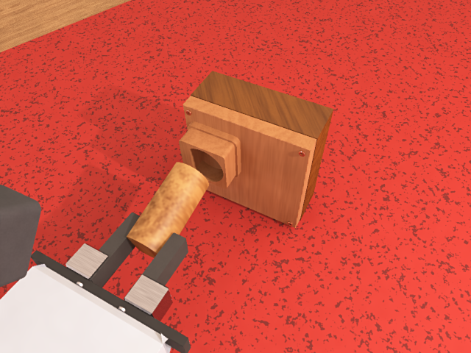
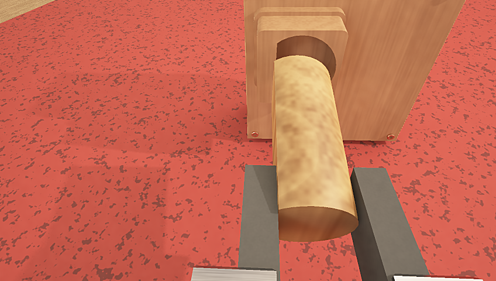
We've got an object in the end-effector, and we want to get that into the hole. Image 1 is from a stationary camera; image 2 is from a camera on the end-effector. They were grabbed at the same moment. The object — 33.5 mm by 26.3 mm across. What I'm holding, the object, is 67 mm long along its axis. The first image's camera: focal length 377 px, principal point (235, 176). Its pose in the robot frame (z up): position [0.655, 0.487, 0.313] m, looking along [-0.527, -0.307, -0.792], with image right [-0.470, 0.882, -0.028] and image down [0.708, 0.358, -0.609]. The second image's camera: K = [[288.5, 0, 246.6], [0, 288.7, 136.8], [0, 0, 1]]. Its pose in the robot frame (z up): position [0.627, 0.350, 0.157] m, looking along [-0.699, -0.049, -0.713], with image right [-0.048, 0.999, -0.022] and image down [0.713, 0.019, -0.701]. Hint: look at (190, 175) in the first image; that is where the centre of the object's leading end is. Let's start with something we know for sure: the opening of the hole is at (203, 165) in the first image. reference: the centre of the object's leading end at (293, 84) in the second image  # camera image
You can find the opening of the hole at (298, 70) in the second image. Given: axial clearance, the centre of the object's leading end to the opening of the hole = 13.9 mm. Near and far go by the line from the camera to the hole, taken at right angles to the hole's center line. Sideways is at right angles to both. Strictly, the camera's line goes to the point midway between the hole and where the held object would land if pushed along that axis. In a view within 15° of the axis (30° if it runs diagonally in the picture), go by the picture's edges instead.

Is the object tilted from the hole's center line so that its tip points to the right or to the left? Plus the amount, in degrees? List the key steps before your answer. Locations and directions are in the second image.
Tip at (293, 84)
50 mm back along its center line: (301, 180)
If it were straight, that would be at (302, 169)
The difference has a component of 2.7 px to the left
At about 2.85 px/mm, that's 2.7 / 2.85 = 0.9 mm
Its rear end leans asin(0.9 / 50) = 1° that way, so its tip points to the right
Answer: 1 deg right
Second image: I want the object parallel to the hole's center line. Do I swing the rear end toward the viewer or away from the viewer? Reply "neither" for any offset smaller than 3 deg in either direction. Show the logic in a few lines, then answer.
Tip at (293, 84)
50 mm back along its center line: (301, 180)
If it were straight, that would be at (302, 169)
The difference has a component of 11.8 px away from the viewer
At about 1.71 px/mm, that's 11.8 / 1.71 = 6.9 mm
Its rear end leans asin(6.9 / 50) = 8° that way, so its tip points toward the viewer
Answer: Toward
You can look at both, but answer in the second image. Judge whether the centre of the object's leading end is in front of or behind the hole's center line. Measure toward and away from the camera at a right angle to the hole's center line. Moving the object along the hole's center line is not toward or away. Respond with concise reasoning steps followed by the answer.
The second image: tip at (293, 84), hole at (298, 70)
The first image: tip at (190, 175), hole at (203, 165)
Let g be the gap along the axis, d the offset away from the second image's camera, and s the offset to the right in the second image
s ≈ -3.2 mm
In the second image it looks 6.1 mm out along the axis: 0.55 g + 0.84 d + 0.02 s = 6.1
In the first image it looks 12.3 mm out along the axis: 0.86 g + 0.4 d - 0.31 s = 12.3
Solving: g = 14.0 mm, d = -1.8 mm
Answer: In front
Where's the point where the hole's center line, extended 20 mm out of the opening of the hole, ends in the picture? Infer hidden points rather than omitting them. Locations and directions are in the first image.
(190, 183)
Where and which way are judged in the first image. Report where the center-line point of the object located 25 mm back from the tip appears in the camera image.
(174, 201)
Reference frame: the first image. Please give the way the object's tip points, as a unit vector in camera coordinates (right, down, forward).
[0.45, -0.79, 0.41]
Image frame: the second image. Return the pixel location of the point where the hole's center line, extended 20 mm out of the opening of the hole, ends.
(301, 94)
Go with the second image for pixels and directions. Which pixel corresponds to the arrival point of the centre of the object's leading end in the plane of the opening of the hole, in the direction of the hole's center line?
(291, 68)
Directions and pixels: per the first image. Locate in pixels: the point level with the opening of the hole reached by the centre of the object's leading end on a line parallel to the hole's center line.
(199, 163)
